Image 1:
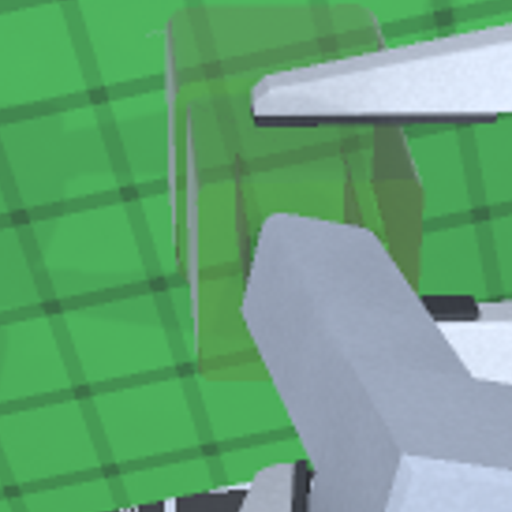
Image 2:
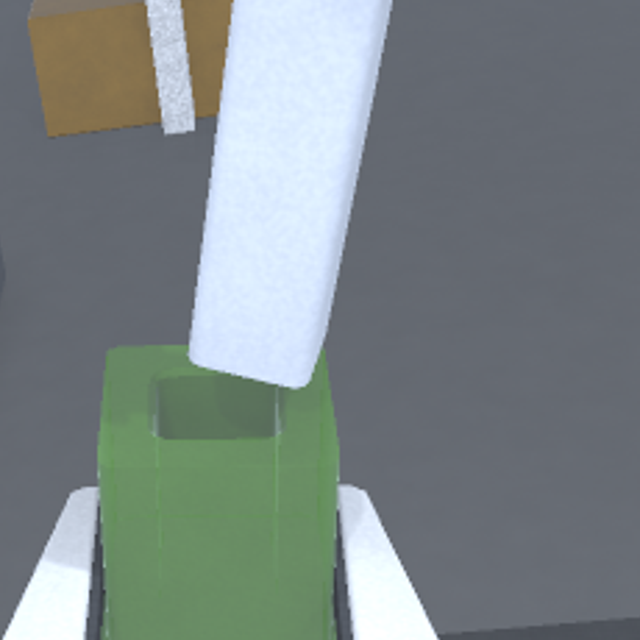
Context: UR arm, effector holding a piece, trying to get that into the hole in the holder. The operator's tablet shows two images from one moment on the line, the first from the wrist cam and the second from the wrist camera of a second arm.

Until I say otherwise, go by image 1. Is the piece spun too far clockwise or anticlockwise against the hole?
clockwise

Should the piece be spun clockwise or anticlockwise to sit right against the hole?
anticlockwise

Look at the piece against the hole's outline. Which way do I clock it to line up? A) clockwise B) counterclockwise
B

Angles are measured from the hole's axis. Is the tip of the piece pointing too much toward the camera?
No

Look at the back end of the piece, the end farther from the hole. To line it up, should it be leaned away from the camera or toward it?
Away

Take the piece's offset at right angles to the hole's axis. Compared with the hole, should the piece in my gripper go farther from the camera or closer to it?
It should go farther from the camera.

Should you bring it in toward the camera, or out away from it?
Out away from it

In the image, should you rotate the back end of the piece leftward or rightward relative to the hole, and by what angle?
Leftward, 7°
